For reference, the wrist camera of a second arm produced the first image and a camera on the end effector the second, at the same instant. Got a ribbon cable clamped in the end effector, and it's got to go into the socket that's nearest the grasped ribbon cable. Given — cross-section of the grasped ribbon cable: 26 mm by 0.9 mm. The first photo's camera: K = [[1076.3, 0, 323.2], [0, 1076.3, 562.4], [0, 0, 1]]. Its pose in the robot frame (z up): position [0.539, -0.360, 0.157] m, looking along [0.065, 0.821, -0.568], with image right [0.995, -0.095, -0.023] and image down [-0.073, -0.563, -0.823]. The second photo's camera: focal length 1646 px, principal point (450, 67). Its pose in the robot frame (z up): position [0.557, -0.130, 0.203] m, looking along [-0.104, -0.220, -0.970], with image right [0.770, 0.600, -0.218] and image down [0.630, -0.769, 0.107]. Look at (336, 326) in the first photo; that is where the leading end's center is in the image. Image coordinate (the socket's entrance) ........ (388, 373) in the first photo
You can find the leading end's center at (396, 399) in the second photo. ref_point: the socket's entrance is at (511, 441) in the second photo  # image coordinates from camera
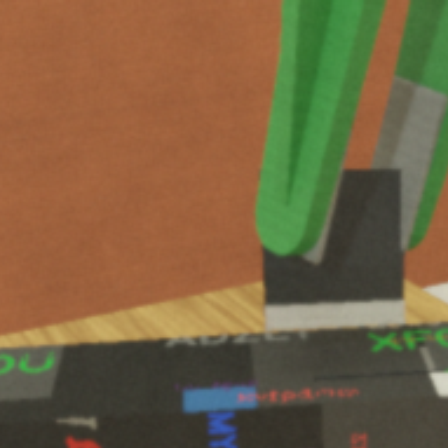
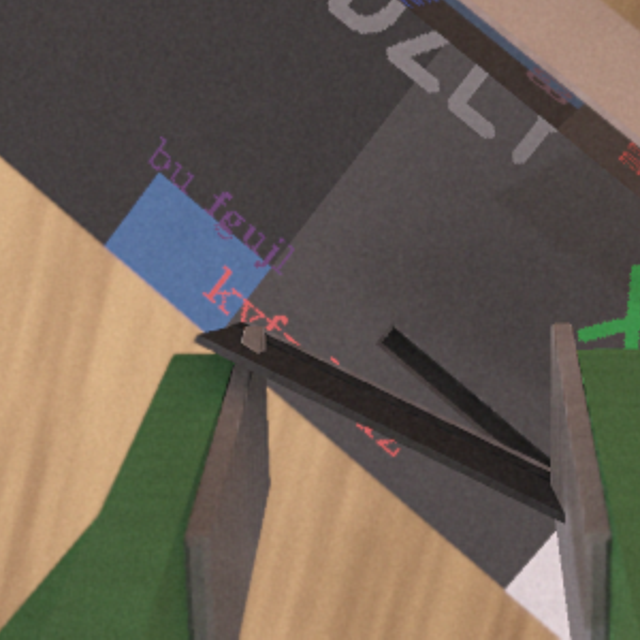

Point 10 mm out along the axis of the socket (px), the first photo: (389, 321)
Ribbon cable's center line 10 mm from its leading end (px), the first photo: (335, 268)
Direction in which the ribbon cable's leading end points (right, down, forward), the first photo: [0.03, 0.96, 0.28]
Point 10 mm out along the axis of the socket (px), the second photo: (488, 484)
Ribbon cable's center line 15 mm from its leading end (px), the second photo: (390, 415)
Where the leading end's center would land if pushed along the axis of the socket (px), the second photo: (425, 364)
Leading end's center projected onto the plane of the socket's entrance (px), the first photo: (337, 375)

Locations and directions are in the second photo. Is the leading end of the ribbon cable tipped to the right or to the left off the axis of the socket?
Left

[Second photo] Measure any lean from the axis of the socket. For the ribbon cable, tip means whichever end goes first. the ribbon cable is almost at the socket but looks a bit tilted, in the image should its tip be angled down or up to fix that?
its tip should be angled up.

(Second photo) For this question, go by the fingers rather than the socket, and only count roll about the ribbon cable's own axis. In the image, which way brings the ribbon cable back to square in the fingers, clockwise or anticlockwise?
anticlockwise

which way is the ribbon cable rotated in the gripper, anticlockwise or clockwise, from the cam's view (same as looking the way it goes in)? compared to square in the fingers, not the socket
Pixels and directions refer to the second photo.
clockwise

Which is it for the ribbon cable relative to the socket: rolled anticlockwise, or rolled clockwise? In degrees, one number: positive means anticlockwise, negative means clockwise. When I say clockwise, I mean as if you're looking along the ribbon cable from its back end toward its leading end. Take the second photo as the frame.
13.8

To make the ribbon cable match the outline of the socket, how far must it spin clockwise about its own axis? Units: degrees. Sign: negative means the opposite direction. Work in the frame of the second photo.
13.8

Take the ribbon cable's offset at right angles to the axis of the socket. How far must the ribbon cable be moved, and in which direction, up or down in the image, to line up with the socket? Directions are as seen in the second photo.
6.0 mm down

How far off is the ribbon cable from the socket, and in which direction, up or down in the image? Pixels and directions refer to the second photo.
6.0 mm up

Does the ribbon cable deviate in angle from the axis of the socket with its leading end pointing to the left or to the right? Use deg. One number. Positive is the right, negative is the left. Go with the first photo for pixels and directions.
0.8

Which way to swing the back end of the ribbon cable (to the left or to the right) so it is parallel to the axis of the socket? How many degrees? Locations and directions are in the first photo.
0.8° right

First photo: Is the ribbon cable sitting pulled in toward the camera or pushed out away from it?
Pulled in toward the camera, 0.9 mm.

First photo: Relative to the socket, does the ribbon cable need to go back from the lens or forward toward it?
Back from the lens, 0.9 mm.
